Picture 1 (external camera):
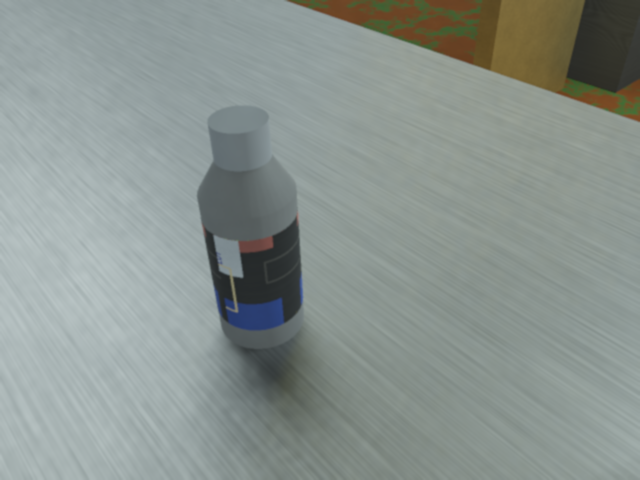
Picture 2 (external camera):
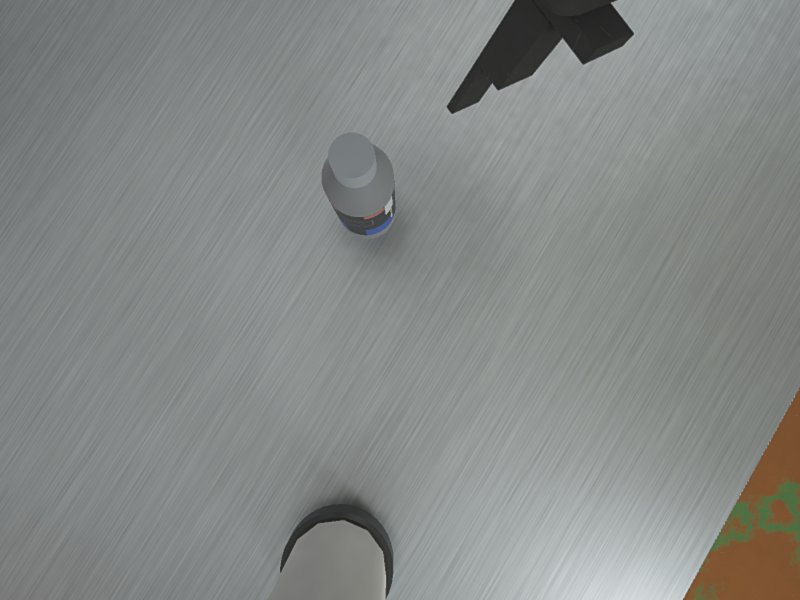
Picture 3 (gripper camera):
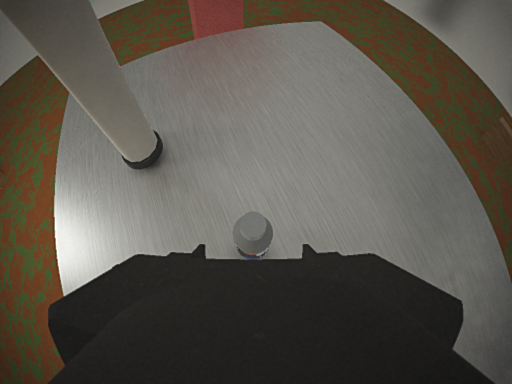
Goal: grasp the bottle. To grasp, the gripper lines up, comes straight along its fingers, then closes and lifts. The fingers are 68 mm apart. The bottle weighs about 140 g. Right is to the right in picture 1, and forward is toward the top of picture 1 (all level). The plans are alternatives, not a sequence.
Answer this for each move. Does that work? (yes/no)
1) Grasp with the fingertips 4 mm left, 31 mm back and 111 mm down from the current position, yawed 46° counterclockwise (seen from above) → no
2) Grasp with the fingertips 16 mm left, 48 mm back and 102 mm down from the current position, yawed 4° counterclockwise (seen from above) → no
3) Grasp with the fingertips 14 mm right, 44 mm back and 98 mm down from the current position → yes
